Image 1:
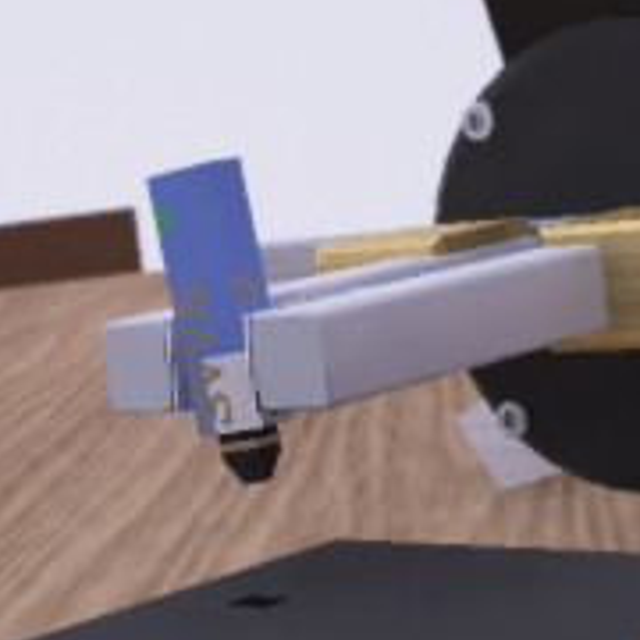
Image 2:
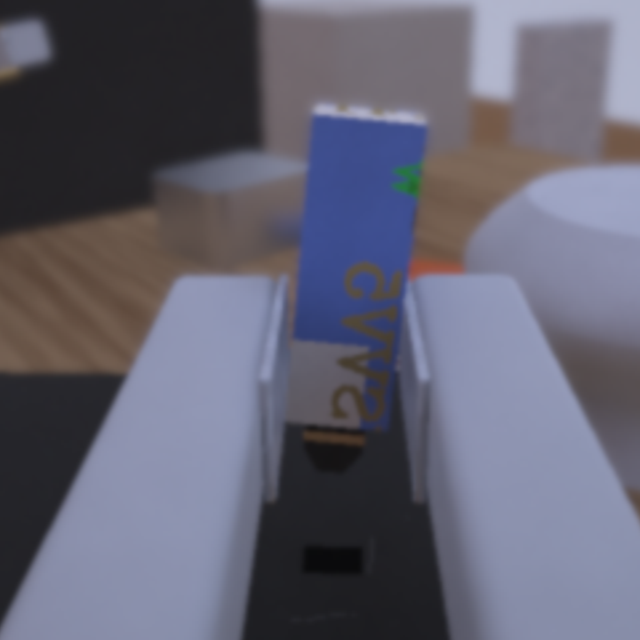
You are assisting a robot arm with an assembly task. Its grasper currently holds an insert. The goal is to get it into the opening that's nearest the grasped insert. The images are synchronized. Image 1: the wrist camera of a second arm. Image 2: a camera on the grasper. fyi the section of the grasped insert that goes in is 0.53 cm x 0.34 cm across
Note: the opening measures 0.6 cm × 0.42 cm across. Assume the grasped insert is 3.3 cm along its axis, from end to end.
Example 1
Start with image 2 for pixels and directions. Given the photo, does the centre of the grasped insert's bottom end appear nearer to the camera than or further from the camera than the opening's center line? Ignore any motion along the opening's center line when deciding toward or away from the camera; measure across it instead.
Nearer
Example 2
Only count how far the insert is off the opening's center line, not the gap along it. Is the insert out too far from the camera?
No
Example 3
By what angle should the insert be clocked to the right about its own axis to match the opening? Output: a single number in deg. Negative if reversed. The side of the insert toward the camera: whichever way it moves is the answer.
-2
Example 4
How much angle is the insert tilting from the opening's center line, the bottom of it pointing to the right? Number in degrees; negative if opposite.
-6
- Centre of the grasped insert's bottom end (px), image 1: (257, 482)
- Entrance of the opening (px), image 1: (257, 601)
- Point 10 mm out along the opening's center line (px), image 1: (245, 506)
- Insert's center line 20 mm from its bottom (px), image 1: (218, 292)
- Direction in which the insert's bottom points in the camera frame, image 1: [0.21, 0.98, 0.06]
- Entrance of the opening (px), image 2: (332, 559)
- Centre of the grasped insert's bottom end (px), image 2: (330, 467)
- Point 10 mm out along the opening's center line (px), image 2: (331, 472)
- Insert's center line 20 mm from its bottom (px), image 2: (352, 264)
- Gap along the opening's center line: 12.1 mm
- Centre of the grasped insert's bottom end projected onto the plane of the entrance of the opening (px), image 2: (331, 575)
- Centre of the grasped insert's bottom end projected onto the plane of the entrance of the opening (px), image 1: (272, 596)
